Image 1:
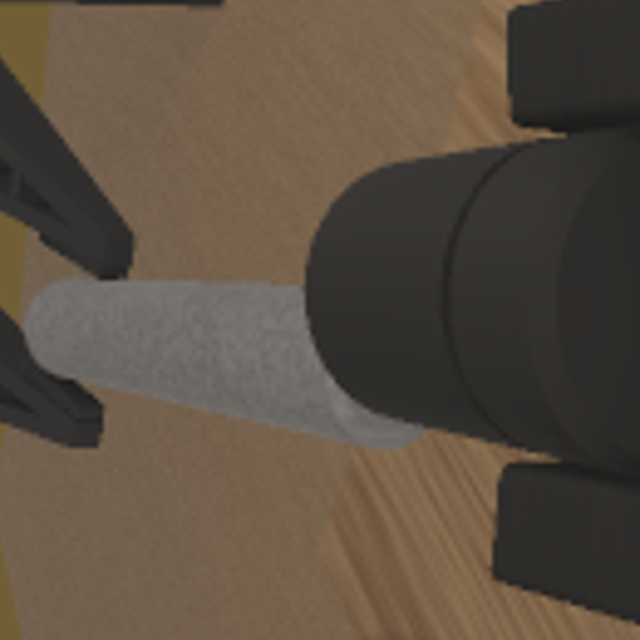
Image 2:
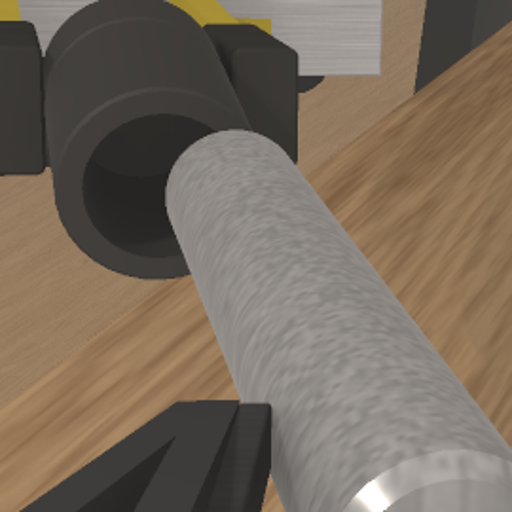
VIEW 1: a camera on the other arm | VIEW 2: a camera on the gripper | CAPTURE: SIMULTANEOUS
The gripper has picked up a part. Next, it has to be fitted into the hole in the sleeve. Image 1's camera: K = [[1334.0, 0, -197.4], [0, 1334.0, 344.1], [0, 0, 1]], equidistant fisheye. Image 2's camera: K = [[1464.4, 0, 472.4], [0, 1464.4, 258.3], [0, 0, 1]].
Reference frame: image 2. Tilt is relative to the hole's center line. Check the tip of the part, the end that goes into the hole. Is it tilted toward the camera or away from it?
Away from it
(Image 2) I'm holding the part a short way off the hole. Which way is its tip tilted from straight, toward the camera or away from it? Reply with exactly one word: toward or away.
away
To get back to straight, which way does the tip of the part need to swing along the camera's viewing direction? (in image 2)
Toward the camera
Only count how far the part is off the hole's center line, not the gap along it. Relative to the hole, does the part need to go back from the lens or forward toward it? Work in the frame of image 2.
Forward toward the lens, 2 mm.
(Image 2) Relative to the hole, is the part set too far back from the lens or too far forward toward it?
Too far back from the lens, 2 mm.
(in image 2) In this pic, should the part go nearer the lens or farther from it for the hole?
Nearer
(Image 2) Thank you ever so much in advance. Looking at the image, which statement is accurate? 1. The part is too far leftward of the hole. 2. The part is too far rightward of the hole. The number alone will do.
2
